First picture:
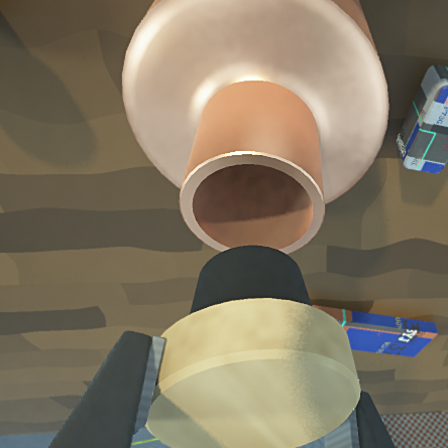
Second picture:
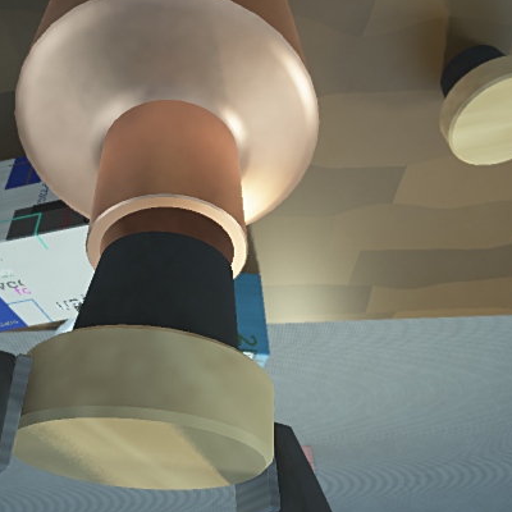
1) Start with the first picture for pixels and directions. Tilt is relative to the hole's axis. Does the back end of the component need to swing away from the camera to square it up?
Yes

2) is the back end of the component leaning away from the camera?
no

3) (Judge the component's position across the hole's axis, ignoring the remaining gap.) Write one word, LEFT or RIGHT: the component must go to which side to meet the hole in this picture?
LEFT

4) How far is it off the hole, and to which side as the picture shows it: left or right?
0.7 mm to the right

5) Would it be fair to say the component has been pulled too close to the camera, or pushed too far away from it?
pushed

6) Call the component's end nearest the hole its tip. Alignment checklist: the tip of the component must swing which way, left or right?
right
